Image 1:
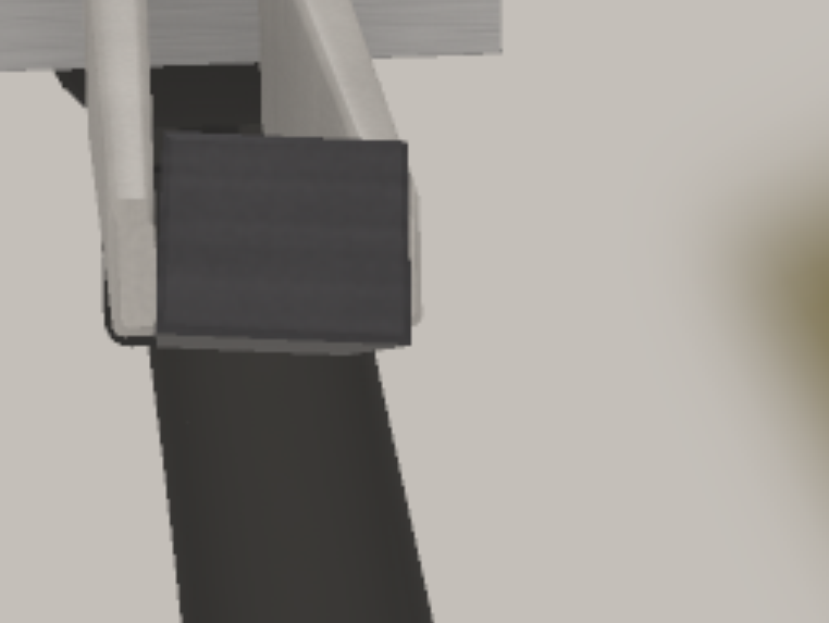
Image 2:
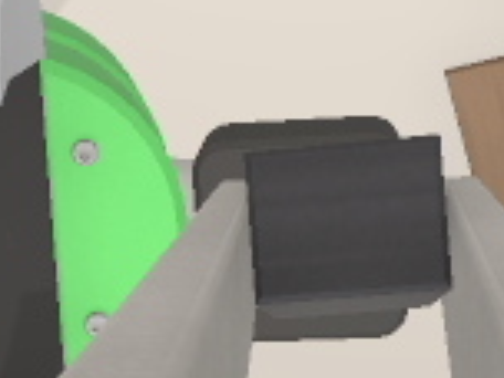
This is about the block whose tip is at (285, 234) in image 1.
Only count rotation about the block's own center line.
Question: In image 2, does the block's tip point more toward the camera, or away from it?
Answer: away
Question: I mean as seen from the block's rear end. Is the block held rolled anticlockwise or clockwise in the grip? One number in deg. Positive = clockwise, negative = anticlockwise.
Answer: -4
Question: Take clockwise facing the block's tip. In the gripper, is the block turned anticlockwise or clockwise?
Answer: clockwise
